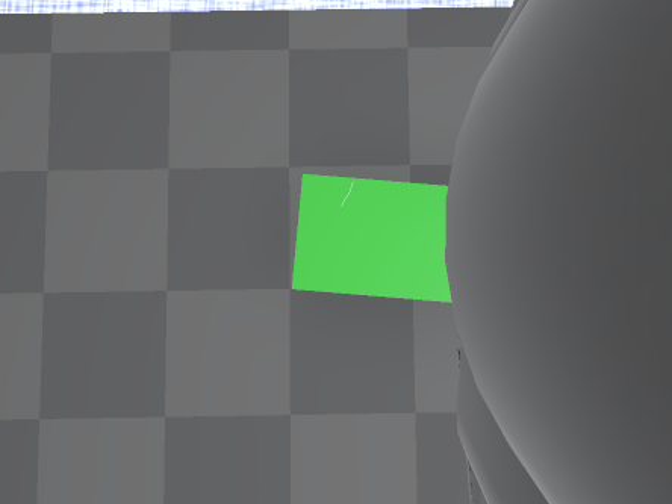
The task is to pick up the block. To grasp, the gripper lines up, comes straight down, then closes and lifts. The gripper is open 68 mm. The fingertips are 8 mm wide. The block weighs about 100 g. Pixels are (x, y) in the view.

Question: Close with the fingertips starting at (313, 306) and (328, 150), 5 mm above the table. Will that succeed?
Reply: Yes
